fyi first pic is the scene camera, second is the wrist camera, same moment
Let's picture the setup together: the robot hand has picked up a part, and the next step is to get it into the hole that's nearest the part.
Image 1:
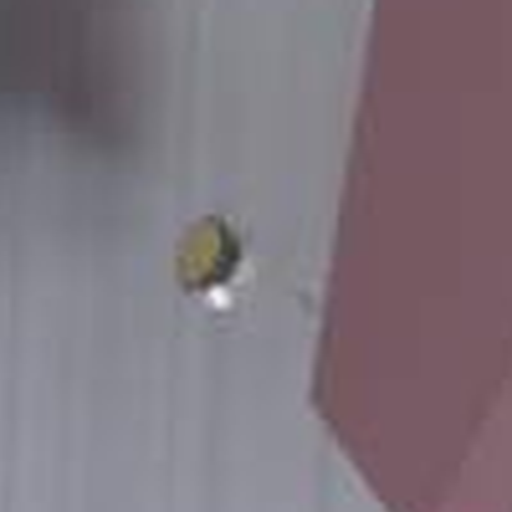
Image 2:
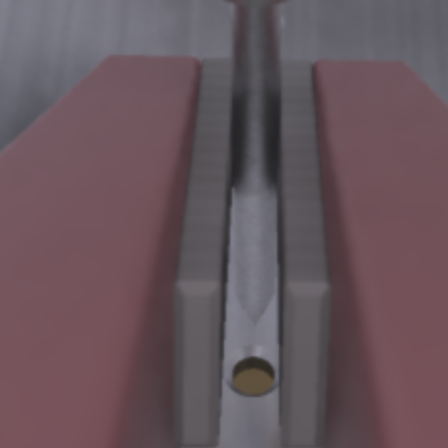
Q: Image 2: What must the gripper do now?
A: It's lined up and straight, so slide it straight in.

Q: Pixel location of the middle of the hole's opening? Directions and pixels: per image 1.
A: (217, 260)

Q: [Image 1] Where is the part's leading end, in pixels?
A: (294, 292)

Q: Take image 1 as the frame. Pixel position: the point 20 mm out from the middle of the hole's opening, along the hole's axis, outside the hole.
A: (443, 355)

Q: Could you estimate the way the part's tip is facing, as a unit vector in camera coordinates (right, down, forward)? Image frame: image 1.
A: [-0.58, -0.22, 0.78]

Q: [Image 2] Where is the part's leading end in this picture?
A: (254, 323)

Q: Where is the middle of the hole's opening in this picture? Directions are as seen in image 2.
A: (253, 371)

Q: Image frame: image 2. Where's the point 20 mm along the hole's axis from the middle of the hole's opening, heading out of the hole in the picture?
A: (255, 225)

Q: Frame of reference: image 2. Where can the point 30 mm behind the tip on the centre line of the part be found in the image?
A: (255, 62)

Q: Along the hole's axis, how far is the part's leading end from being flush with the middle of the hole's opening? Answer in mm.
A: 7 mm

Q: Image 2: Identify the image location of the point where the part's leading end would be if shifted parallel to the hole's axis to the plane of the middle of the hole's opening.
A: (253, 371)

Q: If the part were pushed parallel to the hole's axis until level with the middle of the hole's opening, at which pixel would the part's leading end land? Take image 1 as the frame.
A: (217, 259)

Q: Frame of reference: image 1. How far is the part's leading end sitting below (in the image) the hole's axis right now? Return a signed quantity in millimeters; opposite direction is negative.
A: 0

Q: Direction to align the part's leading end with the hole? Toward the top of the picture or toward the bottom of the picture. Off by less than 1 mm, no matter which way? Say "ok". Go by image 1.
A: ok
